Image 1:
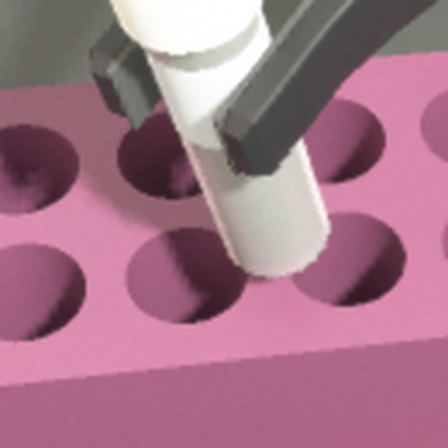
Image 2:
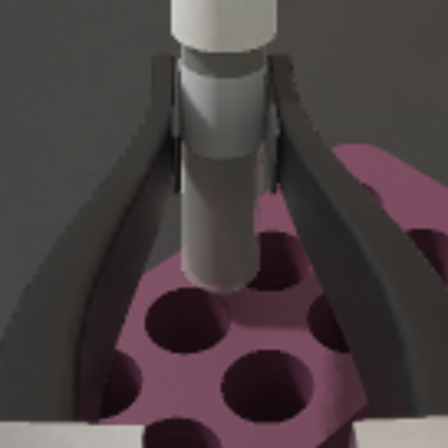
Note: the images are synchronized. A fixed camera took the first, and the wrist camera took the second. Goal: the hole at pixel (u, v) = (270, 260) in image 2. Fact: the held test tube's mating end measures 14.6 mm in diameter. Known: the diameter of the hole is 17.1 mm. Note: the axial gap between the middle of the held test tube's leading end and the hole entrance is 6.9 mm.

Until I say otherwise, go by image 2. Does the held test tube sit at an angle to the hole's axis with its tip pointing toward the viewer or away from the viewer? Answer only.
Toward
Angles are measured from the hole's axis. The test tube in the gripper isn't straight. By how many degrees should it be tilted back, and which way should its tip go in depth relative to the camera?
9°, tip away from the camera
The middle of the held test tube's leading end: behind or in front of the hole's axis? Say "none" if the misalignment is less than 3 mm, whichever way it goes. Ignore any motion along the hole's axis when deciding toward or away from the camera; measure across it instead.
In front
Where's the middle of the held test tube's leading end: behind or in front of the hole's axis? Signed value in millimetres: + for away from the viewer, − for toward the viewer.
-8
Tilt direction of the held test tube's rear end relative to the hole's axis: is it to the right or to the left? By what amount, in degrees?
4° right
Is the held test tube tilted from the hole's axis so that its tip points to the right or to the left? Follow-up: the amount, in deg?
4° left
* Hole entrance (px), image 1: [187, 274]
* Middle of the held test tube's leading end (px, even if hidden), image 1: [278, 236]
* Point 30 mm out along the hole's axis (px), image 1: [166, 134]
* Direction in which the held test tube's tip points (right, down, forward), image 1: [0.07, 0.50, 0.87]
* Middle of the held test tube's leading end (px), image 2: [220, 271]
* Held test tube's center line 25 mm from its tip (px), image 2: [221, 165]
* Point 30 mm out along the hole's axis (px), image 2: [266, 152]
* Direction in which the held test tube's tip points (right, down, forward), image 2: [-0.01, 0.88, 0.47]
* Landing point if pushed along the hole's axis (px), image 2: [222, 294]
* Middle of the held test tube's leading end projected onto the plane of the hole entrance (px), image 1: [281, 266]
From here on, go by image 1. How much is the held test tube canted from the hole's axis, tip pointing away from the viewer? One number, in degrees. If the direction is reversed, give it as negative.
4
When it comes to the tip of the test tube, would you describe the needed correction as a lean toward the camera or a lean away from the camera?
Toward
